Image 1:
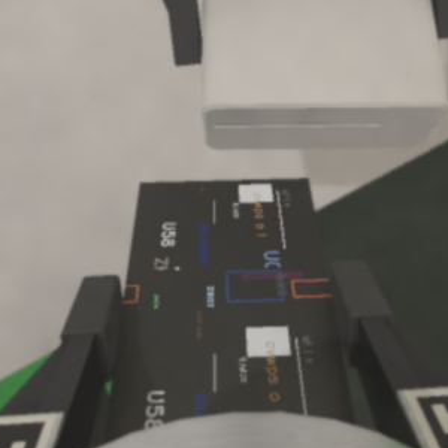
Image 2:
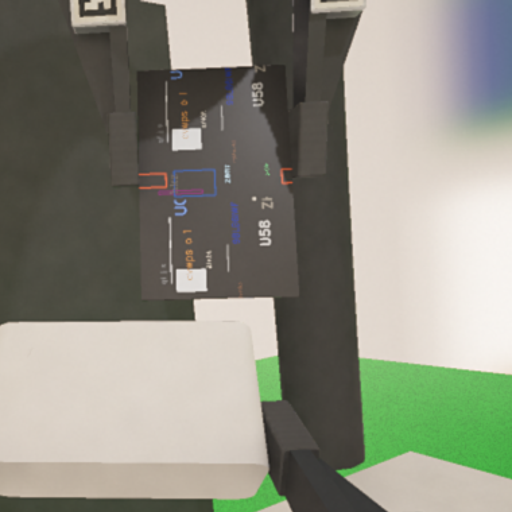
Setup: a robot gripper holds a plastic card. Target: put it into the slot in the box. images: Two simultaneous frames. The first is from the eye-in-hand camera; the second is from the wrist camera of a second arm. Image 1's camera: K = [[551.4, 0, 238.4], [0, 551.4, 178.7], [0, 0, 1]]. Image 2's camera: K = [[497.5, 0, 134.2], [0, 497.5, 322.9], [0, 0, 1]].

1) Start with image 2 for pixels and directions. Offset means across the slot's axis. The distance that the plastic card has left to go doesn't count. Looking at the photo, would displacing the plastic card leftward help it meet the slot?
Yes
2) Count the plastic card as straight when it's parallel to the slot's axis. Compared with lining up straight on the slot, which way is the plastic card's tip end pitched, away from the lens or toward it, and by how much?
Away from the lens, 27°
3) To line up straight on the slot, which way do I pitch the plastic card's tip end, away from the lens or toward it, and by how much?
Toward the lens, 27°
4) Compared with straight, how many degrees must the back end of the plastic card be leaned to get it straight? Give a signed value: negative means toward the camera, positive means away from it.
+27°
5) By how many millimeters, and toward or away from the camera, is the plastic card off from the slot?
3.5 mm away from the camera.
